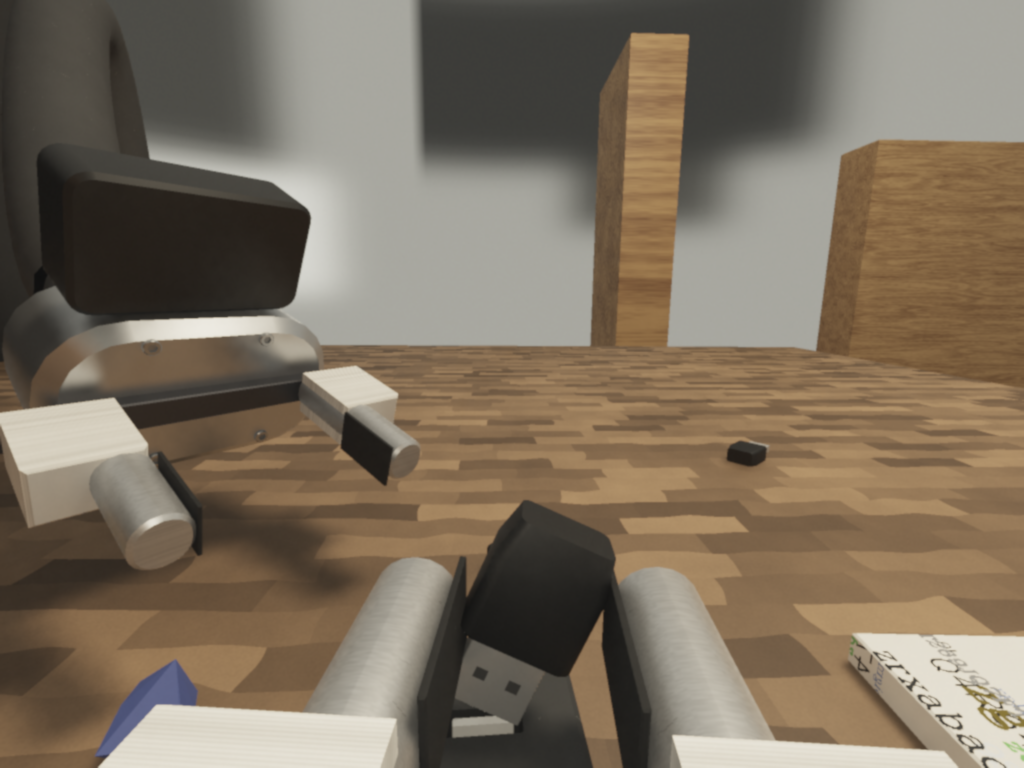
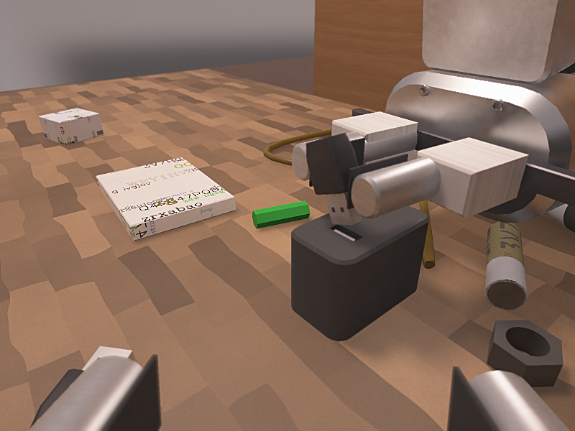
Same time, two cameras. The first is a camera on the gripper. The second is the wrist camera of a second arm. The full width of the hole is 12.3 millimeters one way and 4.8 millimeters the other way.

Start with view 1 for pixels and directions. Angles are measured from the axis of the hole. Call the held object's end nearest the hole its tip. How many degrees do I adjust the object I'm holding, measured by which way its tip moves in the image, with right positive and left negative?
24°
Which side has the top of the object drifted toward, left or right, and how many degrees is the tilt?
Right, 24°
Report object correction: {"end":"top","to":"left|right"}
{"end":"top","to":"left"}
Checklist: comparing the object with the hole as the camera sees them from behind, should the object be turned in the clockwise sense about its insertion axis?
No
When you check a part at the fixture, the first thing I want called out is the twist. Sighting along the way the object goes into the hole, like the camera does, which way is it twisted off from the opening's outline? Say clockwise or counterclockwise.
clockwise
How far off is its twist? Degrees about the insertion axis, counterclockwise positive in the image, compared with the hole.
-8
